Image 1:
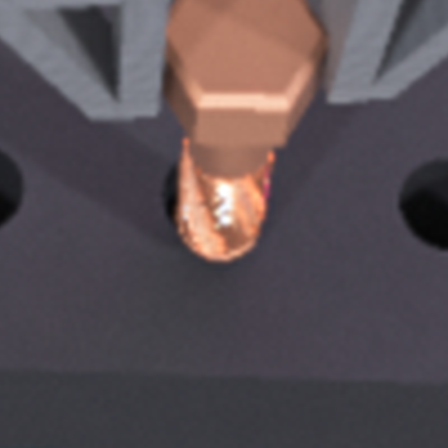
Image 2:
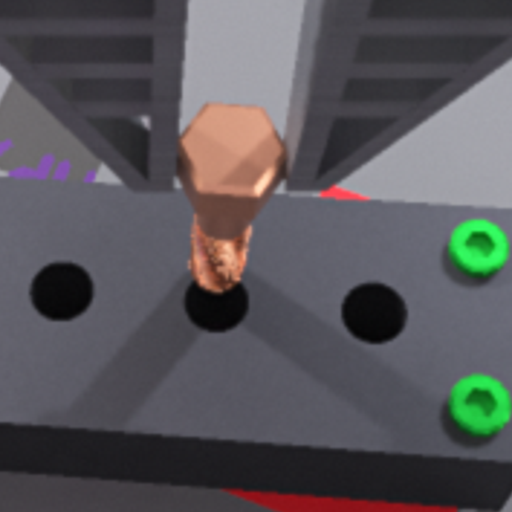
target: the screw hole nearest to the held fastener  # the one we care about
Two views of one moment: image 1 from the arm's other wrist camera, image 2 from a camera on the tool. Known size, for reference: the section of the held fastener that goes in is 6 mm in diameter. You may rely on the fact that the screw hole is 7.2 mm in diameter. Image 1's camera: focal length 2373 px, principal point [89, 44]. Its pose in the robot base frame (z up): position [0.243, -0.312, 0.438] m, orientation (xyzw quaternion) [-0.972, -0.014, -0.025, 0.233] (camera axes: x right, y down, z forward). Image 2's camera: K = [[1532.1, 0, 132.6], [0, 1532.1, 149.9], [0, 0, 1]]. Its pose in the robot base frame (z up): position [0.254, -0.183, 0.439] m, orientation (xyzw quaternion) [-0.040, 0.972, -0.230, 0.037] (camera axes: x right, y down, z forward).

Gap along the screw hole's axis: 2.6 mm
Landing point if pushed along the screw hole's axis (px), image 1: [215, 235]
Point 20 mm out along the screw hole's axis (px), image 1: [243, 74]
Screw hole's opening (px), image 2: [216, 301]
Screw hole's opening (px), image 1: [212, 196]
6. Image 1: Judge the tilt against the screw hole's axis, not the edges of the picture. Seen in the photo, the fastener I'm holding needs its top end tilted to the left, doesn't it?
No
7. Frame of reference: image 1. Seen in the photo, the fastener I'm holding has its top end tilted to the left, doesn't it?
Yes
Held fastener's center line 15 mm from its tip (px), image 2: [223, 210]
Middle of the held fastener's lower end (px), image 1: [219, 221]
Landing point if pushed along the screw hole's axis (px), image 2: [216, 276]
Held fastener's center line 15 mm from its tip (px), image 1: [230, 133]
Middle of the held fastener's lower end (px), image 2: [216, 266]
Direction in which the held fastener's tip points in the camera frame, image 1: [0.00, 0.45, 0.89]
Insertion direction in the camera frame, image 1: [-0.05, 0.45, 0.89]
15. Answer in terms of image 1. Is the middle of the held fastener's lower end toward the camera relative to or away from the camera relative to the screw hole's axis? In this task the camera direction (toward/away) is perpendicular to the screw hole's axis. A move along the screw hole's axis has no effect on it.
Toward
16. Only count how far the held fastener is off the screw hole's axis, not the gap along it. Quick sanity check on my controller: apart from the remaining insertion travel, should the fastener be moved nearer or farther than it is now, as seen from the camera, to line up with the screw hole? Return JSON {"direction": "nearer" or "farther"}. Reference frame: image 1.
{"direction": "farther"}
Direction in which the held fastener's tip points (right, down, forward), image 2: [0.00, 0.45, 0.89]
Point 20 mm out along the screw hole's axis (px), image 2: [215, 228]
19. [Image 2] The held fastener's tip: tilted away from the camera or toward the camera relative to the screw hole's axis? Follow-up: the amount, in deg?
0°
